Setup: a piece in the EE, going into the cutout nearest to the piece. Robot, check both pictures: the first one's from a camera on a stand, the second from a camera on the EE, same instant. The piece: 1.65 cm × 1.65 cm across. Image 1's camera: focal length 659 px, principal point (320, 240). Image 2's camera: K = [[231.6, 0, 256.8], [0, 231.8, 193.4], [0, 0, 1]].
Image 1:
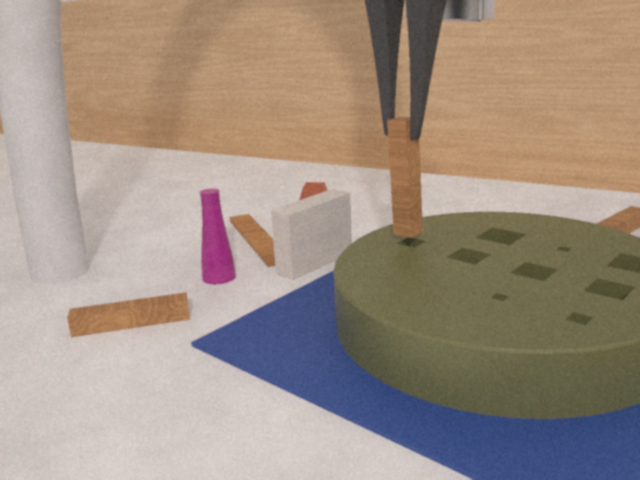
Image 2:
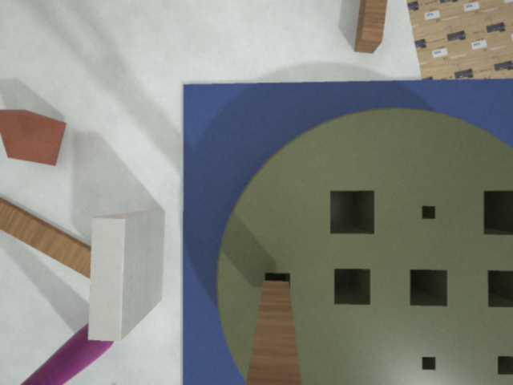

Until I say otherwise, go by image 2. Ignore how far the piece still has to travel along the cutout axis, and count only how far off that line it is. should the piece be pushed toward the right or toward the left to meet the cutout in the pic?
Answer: toward the right

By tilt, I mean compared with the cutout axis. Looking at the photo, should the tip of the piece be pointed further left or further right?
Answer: It should be pointed further left.

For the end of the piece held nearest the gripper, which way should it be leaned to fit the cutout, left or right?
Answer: right

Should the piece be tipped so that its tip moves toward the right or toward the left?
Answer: Its tip should move toward the left.

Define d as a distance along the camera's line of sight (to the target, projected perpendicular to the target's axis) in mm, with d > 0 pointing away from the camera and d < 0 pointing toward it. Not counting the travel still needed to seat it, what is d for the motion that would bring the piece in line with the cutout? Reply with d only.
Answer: -2.0
